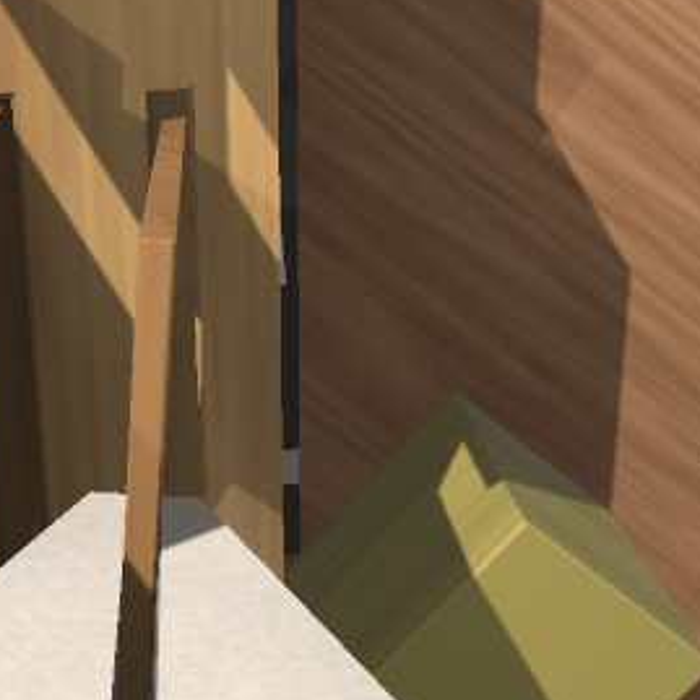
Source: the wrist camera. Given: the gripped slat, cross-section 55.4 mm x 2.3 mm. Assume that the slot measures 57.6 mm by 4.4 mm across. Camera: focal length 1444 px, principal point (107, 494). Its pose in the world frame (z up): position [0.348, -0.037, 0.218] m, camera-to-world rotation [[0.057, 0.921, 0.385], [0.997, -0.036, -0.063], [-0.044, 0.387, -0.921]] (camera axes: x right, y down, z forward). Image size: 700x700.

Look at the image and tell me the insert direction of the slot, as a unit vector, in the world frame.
[0.00, 0.00, -1.00]
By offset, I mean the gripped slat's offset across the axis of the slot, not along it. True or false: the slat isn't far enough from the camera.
False
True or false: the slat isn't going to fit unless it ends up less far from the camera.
True
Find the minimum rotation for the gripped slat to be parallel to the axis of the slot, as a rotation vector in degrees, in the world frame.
[-1, 1, 0]
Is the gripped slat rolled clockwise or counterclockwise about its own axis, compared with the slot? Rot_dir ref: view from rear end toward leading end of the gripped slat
clockwise
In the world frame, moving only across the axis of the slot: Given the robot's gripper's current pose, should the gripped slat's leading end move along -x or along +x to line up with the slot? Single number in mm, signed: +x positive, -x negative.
-0.6
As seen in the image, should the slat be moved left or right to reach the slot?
Right
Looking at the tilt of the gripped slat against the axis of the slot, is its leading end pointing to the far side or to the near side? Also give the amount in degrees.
1.1 degrees to the far side
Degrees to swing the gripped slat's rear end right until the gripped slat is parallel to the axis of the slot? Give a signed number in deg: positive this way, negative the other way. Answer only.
+1.0
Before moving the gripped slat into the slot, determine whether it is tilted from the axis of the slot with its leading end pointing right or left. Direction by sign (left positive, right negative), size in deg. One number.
-1.0
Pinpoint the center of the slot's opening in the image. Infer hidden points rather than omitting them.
(177, 354)
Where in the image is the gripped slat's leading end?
(159, 379)
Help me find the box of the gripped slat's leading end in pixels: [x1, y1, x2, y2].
[137, 117, 185, 609]
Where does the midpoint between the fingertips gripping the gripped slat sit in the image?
(141, 567)
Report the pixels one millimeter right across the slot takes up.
8.9
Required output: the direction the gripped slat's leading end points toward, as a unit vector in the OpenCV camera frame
[0.06, -0.37, 0.93]
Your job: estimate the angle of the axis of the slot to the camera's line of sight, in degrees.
17.2
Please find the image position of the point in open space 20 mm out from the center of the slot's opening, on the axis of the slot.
(177, 413)
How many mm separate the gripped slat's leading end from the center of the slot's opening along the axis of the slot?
7.0 mm
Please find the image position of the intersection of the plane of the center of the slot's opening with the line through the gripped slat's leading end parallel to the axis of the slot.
(160, 359)
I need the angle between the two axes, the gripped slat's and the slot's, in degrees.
1.5
